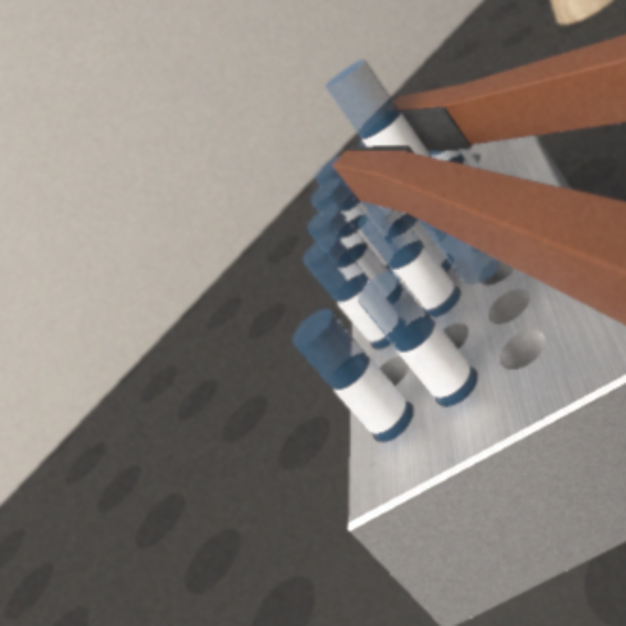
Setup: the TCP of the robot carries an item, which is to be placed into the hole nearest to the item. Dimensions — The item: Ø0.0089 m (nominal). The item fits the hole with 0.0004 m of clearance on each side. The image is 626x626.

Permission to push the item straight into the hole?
Not yet. Tilt the item's tail end 5 degrees closer to the camera, pivoting on its lower end. Then push it straight in.
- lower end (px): (482, 271)
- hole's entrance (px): (509, 306)
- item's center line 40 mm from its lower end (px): (370, 110)
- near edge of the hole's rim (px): (517, 317)
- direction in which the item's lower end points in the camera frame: [0.55, 0.79, 0.26]
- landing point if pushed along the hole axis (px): (508, 306)
